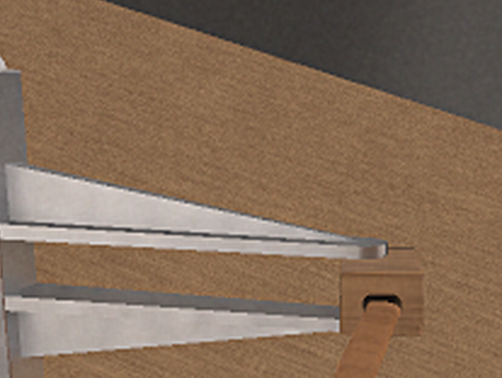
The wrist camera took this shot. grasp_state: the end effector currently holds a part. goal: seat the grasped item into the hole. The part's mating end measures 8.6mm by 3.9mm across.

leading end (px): (384, 306)
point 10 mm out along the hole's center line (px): (383, 313)
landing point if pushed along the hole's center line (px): (382, 290)
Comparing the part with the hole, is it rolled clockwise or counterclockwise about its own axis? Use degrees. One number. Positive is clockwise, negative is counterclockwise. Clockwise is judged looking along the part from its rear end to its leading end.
5
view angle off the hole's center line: 14 degrees
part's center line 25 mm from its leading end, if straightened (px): (389, 331)
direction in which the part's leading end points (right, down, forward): [0.17, -0.32, 0.93]
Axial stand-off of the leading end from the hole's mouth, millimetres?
Hard to tell from nearly end-on: about 0 to 23 mm. A look from the side would settle it.
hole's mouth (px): (381, 305)
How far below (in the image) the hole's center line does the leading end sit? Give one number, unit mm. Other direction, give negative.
-4
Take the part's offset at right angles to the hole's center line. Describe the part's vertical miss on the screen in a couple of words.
Too far up
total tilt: 8 degrees
